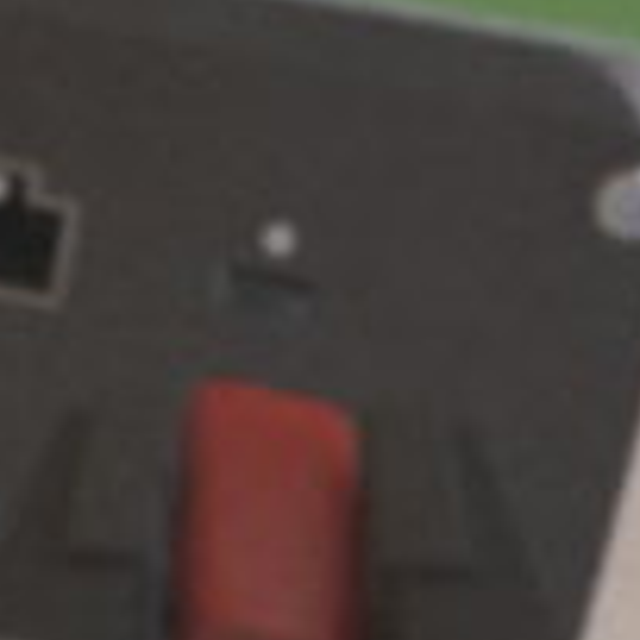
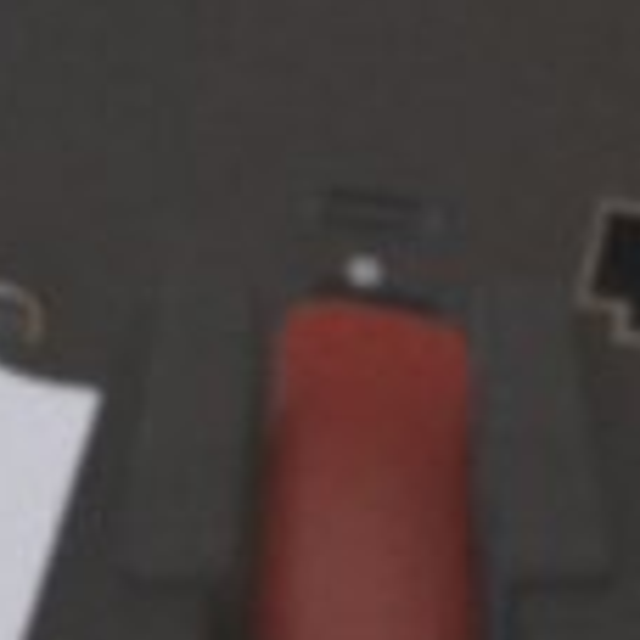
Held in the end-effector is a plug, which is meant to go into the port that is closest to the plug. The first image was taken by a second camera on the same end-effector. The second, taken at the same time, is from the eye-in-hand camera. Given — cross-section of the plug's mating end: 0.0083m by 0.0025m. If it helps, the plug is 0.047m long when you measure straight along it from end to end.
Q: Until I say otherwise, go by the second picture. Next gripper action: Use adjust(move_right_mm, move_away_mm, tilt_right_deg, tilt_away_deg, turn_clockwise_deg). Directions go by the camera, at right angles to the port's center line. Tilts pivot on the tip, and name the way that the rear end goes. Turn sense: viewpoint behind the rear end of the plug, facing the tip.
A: adjust(-0.2, 2.2, 0, 0, -3)
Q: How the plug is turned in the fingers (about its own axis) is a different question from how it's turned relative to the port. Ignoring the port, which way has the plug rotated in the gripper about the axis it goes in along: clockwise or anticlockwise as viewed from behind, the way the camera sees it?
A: clockwise
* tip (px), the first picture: (264, 399)
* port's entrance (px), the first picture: (267, 293)
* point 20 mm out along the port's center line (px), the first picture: (268, 372)
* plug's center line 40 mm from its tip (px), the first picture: (265, 625)
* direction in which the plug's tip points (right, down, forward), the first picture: [0.10, -0.35, 0.93]
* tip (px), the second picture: (374, 303)
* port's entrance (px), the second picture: (375, 215)
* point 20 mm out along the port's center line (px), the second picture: (370, 336)
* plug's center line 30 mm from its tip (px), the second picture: (365, 544)
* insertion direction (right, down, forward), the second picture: [-0.02, -0.47, 0.88]
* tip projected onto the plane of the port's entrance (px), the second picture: (378, 187)
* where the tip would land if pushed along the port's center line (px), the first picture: (263, 319)
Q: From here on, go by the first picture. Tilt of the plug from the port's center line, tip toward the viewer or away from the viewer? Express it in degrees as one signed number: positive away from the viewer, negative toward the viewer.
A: 0
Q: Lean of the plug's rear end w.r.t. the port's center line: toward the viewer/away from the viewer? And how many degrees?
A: 0 degrees
